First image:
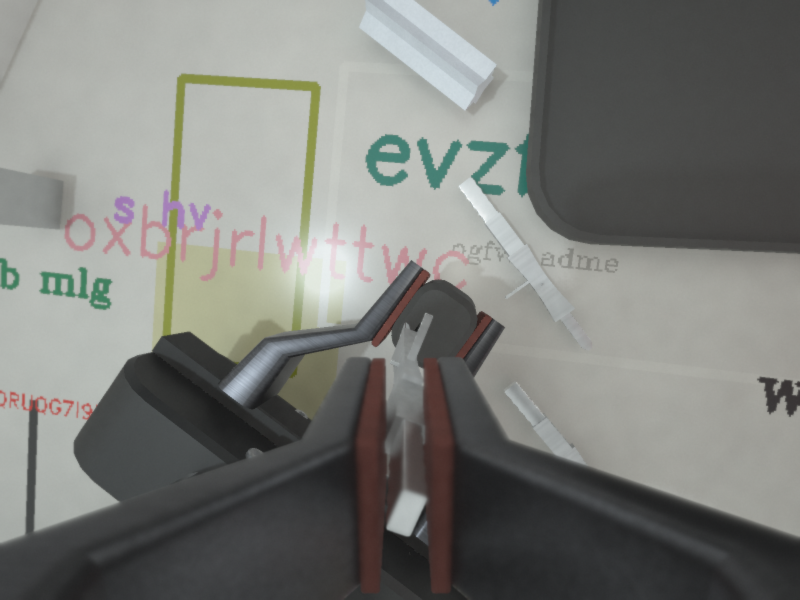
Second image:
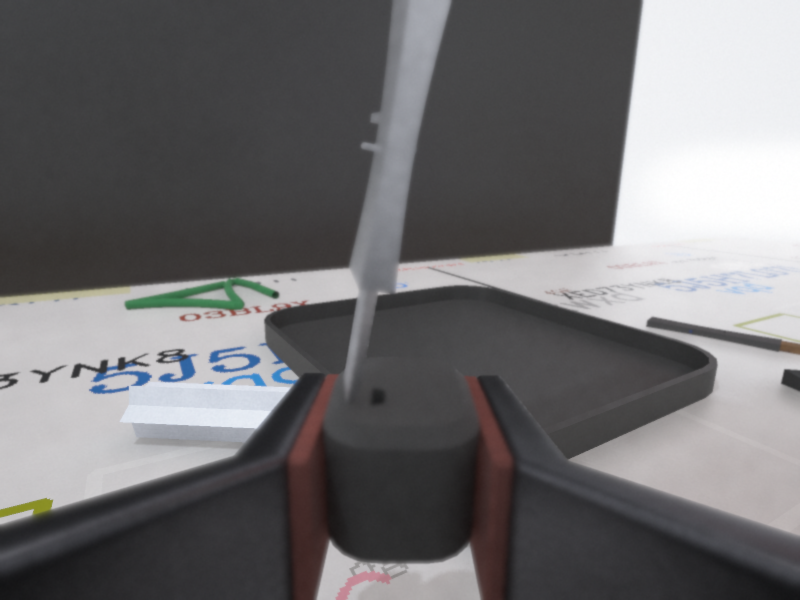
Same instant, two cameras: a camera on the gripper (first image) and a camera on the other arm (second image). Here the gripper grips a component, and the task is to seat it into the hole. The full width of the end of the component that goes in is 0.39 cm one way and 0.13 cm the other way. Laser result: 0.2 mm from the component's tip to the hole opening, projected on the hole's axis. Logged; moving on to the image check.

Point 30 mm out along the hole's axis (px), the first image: (402, 356)
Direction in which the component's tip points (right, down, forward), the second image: [-0.19, 0.94, 0.30]
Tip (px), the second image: (349, 400)
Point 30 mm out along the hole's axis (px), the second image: (377, 122)
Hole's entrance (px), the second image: (378, 396)
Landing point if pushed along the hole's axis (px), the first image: (404, 327)

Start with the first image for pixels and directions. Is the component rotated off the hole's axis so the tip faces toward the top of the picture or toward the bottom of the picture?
Up

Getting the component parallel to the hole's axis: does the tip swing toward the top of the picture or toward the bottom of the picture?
Down
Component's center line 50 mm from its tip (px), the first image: (405, 421)

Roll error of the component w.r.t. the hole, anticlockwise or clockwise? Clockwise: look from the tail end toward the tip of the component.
Anticlockwise

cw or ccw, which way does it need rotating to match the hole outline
cw

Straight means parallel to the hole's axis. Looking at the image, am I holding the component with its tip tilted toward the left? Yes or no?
Yes

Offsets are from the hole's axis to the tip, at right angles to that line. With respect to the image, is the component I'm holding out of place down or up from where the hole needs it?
up

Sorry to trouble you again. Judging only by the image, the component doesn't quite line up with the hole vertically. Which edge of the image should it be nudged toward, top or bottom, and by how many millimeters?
Bottom, 1 mm
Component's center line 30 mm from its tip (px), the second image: (398, 123)
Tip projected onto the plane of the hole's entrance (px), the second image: (349, 401)
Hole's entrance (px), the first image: (418, 330)

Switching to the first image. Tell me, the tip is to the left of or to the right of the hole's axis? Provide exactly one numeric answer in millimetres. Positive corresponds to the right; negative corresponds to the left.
-3

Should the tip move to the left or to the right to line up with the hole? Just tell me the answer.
Right
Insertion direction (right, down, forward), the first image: [0.14, -0.10, 0.99]
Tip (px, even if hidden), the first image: (404, 327)

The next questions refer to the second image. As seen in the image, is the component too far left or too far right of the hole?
Too far left
